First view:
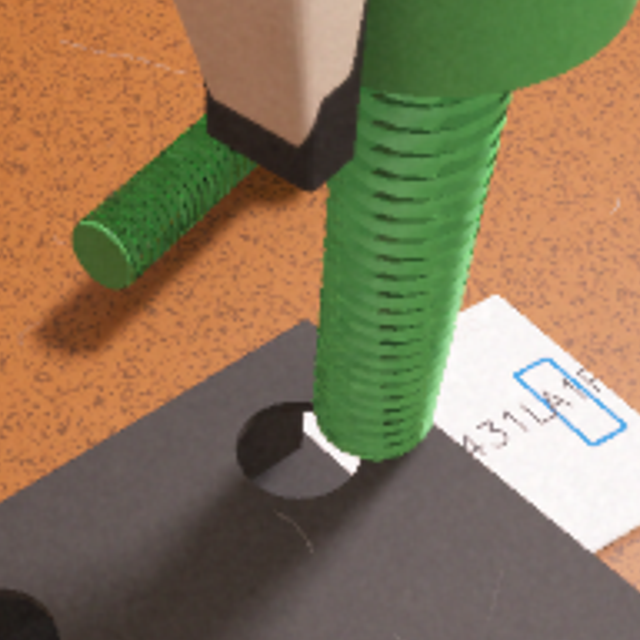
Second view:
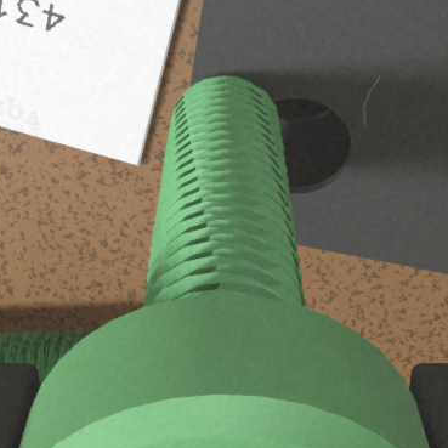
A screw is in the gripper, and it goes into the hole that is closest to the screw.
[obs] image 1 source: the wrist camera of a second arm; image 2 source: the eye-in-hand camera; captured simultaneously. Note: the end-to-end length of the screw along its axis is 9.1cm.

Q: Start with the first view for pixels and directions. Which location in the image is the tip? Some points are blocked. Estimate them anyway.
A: (372, 412)

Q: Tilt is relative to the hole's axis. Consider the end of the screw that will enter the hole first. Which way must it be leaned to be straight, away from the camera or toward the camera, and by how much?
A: Toward the camera, 7°

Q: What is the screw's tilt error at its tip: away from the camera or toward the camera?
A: The tip is off by 7° away from the camera.

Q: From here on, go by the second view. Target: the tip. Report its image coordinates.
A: (224, 123)

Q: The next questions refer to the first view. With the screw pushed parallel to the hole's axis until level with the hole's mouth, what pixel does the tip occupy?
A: (371, 417)

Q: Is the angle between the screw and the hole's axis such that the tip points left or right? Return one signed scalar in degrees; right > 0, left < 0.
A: 1

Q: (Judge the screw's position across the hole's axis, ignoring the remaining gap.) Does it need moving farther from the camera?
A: No.

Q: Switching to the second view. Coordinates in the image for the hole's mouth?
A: (296, 147)

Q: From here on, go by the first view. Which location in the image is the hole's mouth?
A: (297, 448)

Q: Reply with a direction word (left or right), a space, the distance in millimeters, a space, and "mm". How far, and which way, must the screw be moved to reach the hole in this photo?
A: left 11 mm

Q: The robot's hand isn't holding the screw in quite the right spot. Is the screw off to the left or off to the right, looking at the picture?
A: It's off to the right.

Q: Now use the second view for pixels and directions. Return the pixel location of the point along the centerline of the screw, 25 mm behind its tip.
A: (224, 191)

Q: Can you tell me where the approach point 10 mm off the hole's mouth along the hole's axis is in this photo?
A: (294, 175)

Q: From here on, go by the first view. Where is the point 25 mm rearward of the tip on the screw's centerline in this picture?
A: (387, 312)

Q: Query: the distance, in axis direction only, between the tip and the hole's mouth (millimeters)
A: 1

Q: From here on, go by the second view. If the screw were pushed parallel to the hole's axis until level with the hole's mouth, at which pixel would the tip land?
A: (225, 120)

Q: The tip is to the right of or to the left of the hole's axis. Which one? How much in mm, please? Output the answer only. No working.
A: 14 mm left

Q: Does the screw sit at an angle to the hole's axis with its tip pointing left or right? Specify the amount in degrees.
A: 6 deg left
